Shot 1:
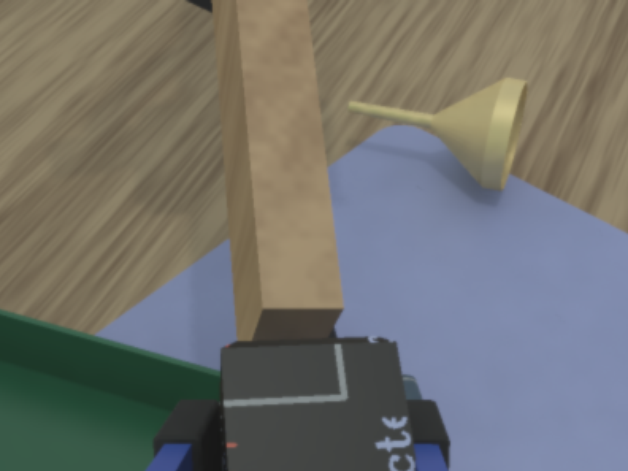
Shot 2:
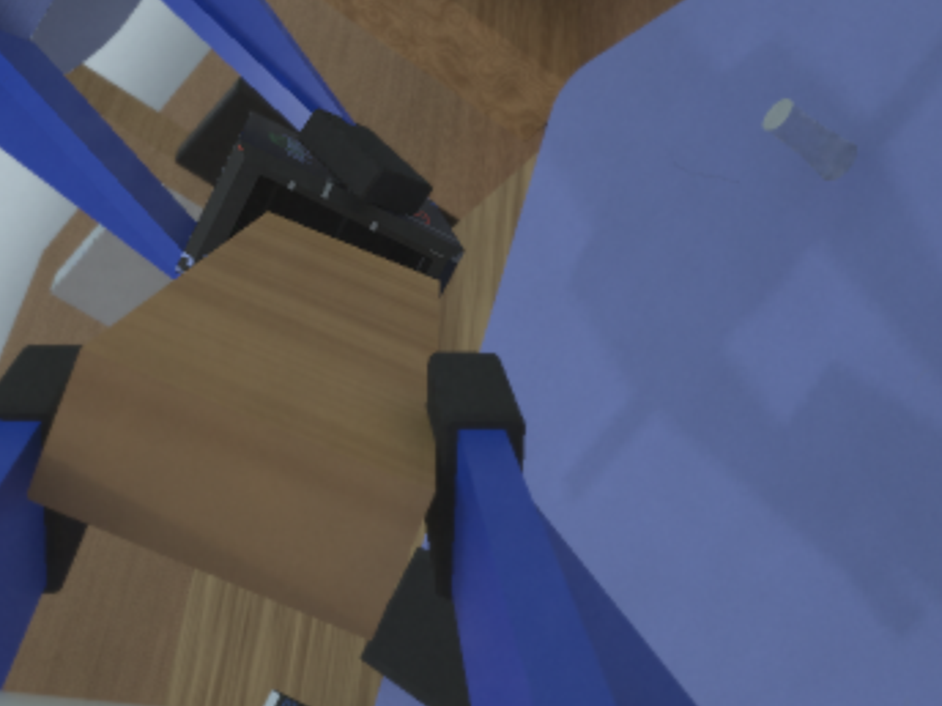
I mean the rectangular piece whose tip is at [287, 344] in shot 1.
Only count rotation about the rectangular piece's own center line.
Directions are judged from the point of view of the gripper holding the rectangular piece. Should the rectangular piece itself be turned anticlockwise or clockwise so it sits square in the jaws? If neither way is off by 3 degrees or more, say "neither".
anticlockwise
